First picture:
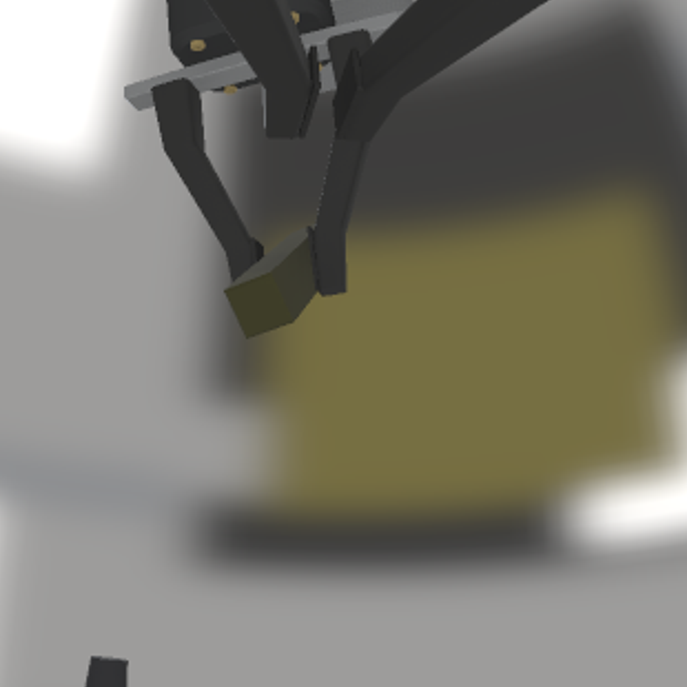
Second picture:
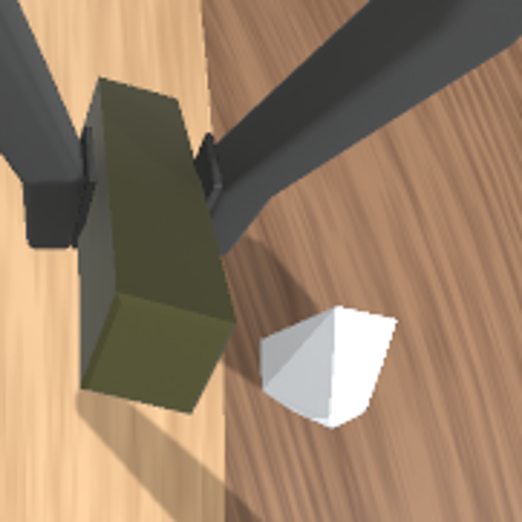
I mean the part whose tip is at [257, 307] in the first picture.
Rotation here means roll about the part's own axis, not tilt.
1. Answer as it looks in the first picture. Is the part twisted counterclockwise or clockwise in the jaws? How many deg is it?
11 deg counterclockwise
